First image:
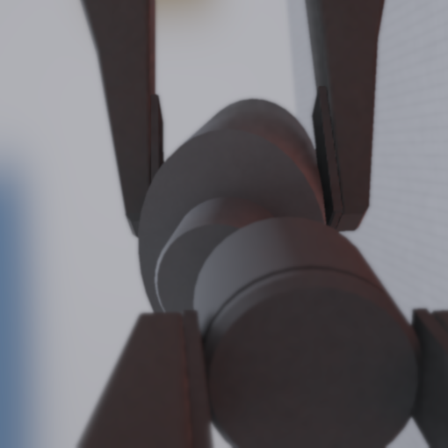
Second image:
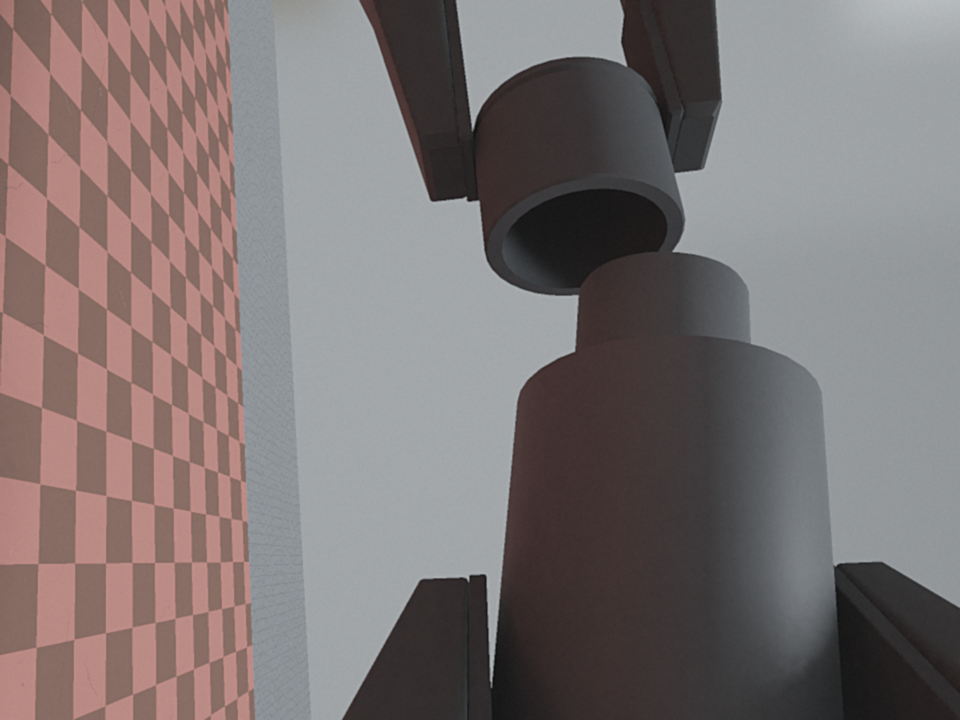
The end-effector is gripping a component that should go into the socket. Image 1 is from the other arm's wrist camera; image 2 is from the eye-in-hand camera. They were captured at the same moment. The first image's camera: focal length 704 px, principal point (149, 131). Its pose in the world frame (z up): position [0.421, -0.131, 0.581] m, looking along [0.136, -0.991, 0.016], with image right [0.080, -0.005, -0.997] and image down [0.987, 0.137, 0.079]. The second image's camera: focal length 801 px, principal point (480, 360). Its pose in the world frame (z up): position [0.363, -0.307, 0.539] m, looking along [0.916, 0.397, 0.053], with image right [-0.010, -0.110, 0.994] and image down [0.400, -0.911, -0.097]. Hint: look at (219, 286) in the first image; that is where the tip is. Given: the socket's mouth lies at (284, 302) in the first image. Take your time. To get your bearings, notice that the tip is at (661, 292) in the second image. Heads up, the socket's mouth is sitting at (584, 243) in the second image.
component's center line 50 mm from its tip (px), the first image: (243, 216)
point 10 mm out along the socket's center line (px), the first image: (275, 277)
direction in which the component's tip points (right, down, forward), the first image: [-0.22, 0.14, -0.97]
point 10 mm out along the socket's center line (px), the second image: (594, 298)
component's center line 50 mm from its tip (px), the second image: (656, 649)
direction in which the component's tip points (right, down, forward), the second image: [0.10, -0.92, 0.39]
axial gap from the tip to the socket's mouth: 9.3 mm
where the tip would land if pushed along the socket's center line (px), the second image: (650, 241)
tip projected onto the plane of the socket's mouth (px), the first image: (223, 309)
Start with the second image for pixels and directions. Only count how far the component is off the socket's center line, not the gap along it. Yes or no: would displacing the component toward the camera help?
Yes
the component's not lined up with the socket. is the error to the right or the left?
to the right
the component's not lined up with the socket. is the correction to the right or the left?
to the left
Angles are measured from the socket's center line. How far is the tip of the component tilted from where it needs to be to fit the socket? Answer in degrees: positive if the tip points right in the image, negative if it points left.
+11°
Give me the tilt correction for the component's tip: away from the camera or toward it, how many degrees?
Away from the camera, 2°
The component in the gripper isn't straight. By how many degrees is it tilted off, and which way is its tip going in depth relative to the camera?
2°, tip toward the camera
